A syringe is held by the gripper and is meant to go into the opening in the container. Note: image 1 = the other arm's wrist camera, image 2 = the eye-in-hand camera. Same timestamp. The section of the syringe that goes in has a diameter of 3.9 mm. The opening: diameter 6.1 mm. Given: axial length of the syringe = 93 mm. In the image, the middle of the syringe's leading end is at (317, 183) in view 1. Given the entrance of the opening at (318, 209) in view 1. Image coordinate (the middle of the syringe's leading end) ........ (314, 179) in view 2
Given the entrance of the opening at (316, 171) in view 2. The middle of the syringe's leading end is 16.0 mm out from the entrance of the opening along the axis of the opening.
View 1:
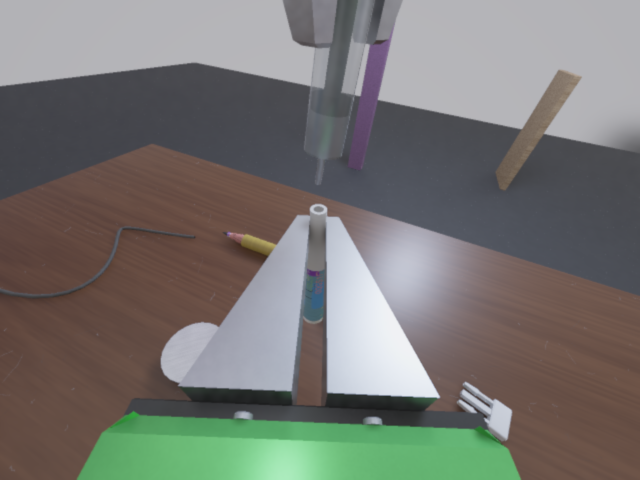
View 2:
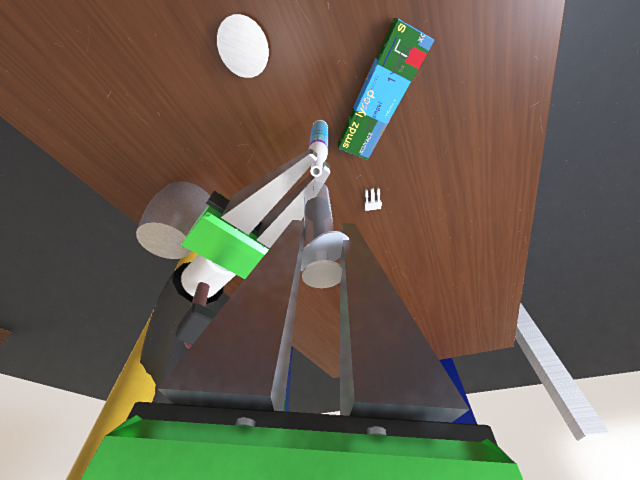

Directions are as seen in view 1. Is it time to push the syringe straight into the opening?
No. Tilt the syringe's rear end 6 deg to the left, pivoting on its tip. Move the syringe 1 mm to the right. Then guide it straight in.
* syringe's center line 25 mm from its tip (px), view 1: (325, 134)
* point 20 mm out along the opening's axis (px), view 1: (320, 176)
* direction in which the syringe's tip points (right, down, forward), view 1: [-0.15, 0.74, 0.66]
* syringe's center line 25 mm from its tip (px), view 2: (316, 198)
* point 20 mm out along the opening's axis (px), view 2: (315, 183)
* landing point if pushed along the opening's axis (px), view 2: (315, 170)
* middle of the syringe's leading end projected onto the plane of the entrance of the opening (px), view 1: (316, 208)
